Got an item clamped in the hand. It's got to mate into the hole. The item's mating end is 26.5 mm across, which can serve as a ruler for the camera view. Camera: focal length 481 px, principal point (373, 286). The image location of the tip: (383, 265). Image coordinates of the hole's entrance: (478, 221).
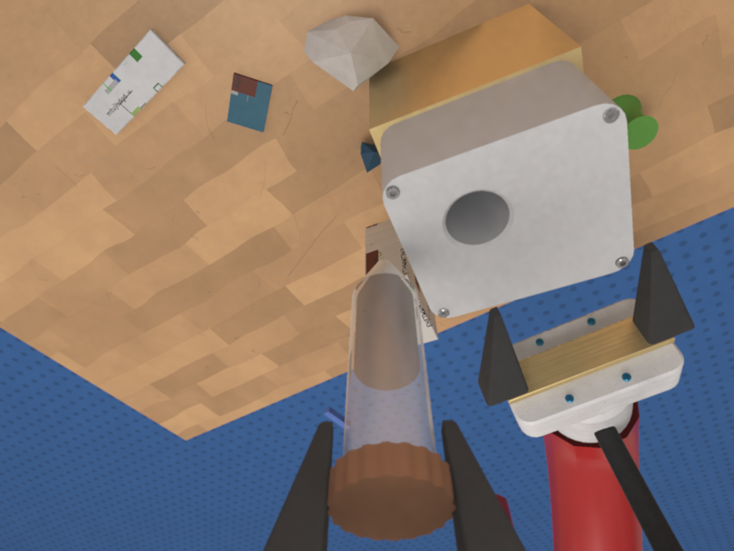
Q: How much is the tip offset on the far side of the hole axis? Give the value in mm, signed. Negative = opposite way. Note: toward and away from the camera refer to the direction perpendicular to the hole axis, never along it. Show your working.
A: Tip at (383, 265), hole at (478, 221)
Gap along the axis ≈ 6.4 mm
Pushed straight in, it lands at (383, 256)
Its miss has a component of 18.8 px away from the camera
Scale that way ≈ 1.87 px/mm
Offset = 18.8 / 1.87 = 10.1 mm
So: 10.1
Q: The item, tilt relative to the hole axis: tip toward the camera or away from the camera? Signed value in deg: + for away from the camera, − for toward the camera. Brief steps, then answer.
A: Tip at (383, 265)
50 mm back along its center line: (386, 346)
If it were straight, that would be at (387, 352)
The difference has a component of 5.4 px toward the camera
At about 1.92 px/mm, that's 5.4 / 1.92 = 2.8 mm
Its tail end leans asin(2.8 / 50) = 3° that way, so its tip points away from the camera
So: 3
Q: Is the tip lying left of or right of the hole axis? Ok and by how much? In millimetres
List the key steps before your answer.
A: Tip at (383, 265), hole at (478, 221)
Gap along the axis ≈ 6.4 mm
Pushed straight in, it lands at (383, 256)
Its miss has a component of 98.9 px left
Scale that way ≈ 2.32 px/mm
Offset = 98.9 / 2.32 = 42.6 mm
So: 42.6 mm left
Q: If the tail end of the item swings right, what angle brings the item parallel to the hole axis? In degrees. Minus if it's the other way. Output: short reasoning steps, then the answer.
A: Tip at (383, 265)
50 mm back along its center line: (386, 346)
If it were straight, that would be at (387, 352)
The difference has a component of 0.5 px right
At about 2.78 px/mm, that's 0.5 / 2.78 = 0.2 mm
Its tail end leans asin(0.2 / 50) = 0° that way
So: 0
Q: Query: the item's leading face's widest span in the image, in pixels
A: 15
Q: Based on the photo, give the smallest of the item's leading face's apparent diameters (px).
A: 12
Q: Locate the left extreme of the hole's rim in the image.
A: (446, 226)
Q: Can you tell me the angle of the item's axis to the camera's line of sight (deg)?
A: 35
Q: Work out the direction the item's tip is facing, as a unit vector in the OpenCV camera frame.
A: [0.00, -0.61, 0.79]
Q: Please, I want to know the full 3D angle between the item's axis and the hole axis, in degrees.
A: 3
